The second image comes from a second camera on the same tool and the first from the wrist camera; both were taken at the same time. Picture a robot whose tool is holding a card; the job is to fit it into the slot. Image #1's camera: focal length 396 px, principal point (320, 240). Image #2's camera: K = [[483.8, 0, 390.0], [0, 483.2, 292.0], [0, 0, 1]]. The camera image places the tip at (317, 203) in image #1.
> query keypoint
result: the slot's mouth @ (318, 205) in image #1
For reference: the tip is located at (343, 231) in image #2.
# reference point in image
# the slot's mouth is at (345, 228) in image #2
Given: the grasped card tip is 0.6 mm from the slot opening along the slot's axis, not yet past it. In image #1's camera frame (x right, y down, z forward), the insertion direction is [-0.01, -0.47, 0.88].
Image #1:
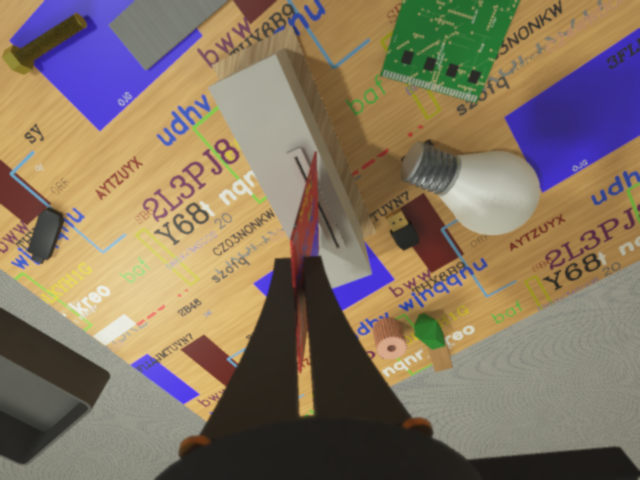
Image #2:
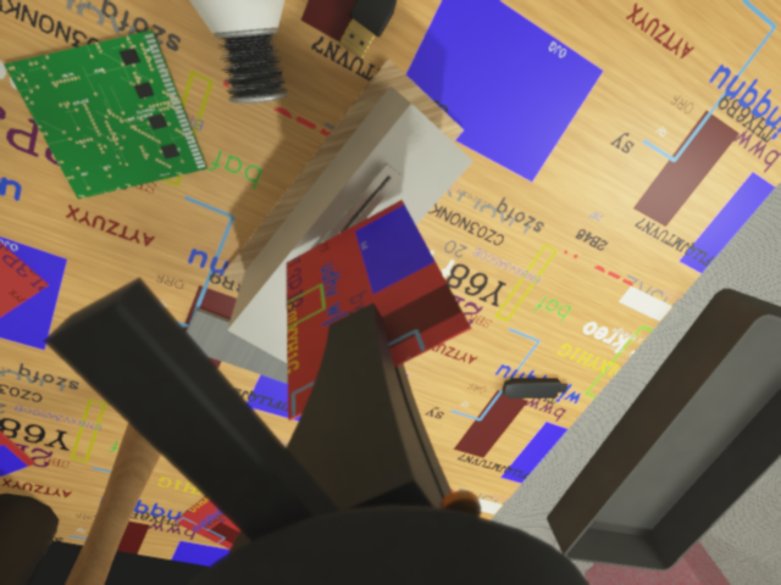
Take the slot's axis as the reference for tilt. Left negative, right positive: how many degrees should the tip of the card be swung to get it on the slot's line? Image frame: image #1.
-5°

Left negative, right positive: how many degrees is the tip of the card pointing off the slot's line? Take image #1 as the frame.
5°

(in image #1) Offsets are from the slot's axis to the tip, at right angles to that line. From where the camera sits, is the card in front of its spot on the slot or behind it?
in front

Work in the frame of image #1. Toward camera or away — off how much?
1.3 mm toward the camera.

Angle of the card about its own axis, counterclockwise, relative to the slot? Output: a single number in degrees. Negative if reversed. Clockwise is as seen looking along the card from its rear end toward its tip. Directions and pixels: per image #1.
-22

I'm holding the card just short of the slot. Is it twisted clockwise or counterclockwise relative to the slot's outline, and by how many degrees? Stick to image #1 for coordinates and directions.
Clockwise, 22 degrees.

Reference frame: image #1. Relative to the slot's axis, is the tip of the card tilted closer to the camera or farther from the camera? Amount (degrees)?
closer, 1°

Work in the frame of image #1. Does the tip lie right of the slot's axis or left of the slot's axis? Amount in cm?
left, 0.06 cm

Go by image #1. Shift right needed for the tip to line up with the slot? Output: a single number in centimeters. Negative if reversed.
0.06
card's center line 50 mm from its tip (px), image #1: (307, 254)
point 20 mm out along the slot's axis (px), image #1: (318, 222)
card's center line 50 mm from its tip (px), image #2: (359, 299)
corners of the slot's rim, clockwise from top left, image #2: (386, 178), (388, 180), (308, 275), (305, 273)
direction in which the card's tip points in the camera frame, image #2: [-0.18, -0.54, 0.82]
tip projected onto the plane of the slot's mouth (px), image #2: (343, 231)
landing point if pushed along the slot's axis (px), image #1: (317, 202)
